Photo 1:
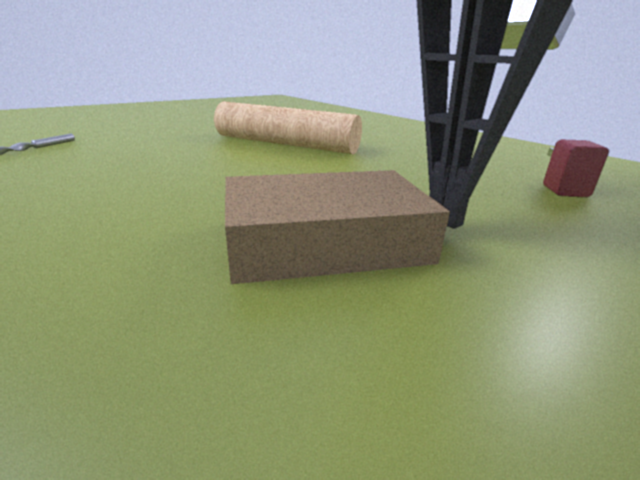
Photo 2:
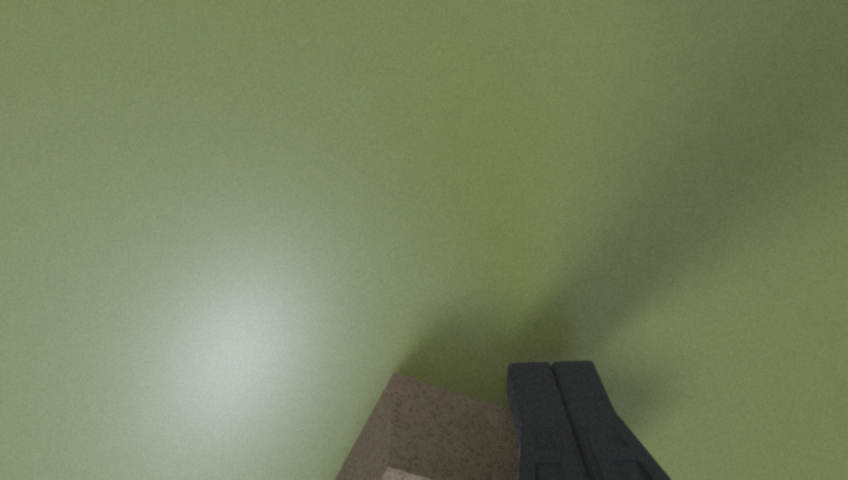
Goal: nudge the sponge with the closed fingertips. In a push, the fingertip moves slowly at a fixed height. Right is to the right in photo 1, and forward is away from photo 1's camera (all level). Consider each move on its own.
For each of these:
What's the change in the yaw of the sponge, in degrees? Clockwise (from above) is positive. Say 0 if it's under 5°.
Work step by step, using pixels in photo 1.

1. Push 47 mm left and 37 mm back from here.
Center of mass: [325, 217]
Path: [443, 221] to [371, 250]
Looking along the push, its line passes 31 mm left of the center of mass.
Pushing on the left turns it clockwise.
Answer: 20

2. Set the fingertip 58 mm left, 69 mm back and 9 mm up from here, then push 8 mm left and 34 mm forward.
Center of mass: [325, 217]
Path: [354, 268] to [332, 230]
Looking along the push, its line passes 1 mm left of the center of mass.
That leaves almost no lever to turn it.
Answer: 0

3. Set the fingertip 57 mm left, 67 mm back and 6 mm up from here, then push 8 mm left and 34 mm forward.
Center of mass: [325, 217]
Path: [355, 271] to [334, 234]
The line of the push goes through the center of mass.
That leaves almost no lever to turn it.
Answer: 0
